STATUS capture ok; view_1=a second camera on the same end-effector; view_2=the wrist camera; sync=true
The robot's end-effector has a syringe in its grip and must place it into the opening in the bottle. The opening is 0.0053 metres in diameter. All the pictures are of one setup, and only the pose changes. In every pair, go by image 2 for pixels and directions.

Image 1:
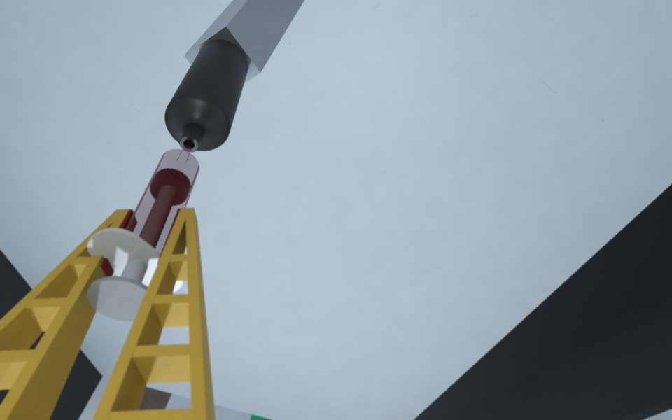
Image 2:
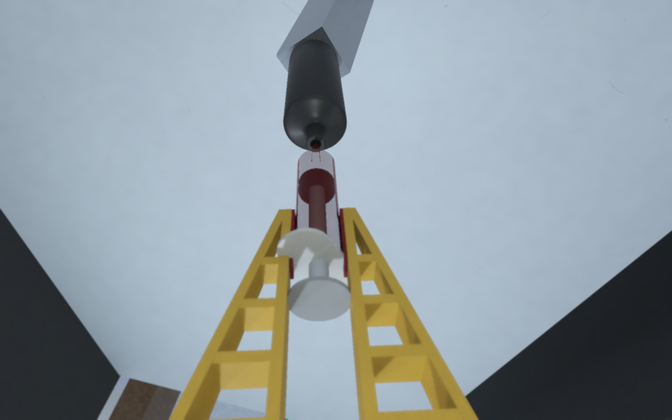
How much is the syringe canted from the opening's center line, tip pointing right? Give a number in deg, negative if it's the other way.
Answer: 0
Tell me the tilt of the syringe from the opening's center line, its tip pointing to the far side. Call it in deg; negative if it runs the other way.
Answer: 0
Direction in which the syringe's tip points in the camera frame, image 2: [-0.05, -0.64, 0.77]

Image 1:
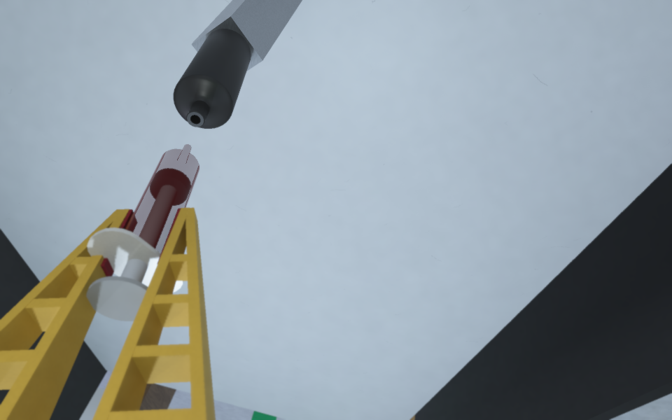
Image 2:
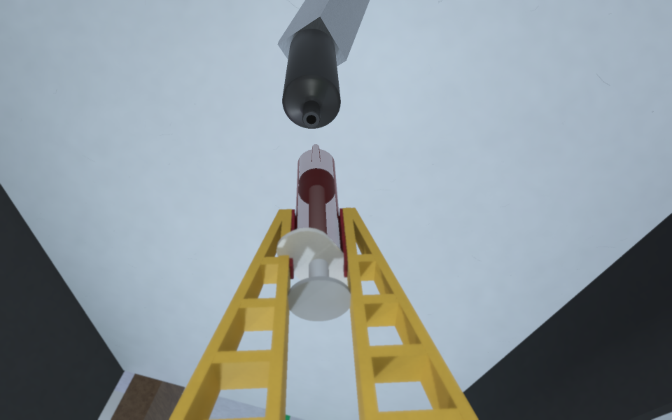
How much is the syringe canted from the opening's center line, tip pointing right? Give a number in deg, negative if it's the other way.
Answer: -1
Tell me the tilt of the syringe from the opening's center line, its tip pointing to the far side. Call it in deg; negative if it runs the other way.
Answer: 0
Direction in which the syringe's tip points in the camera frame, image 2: [-0.05, -0.64, 0.77]

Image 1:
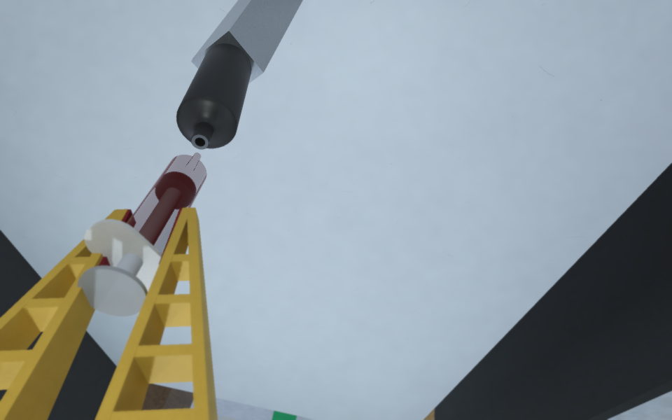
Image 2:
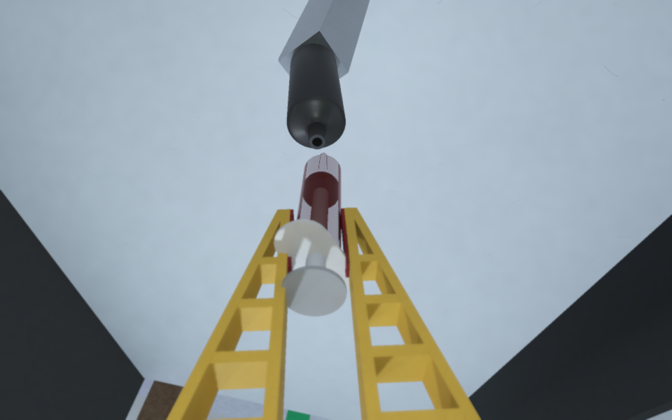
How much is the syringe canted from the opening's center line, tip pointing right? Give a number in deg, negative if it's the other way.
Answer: 4
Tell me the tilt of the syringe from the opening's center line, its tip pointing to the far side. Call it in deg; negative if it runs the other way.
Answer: 5
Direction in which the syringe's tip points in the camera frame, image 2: [0.01, -0.56, 0.83]
